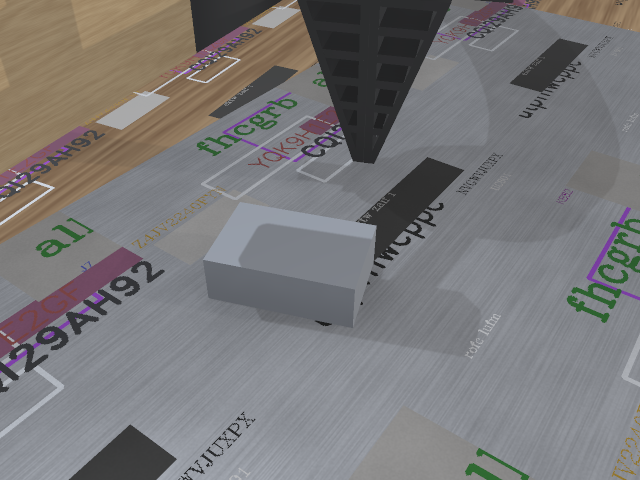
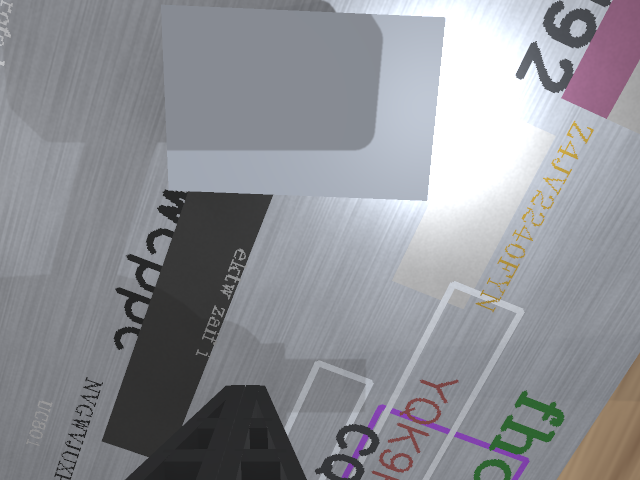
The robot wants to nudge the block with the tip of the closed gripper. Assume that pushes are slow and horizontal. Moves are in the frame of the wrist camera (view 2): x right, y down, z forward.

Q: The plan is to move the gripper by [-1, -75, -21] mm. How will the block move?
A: It slides, and turns clockwise by about 40° (seen from above).

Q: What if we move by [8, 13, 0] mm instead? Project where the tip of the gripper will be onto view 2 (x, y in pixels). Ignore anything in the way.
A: [278, 459]
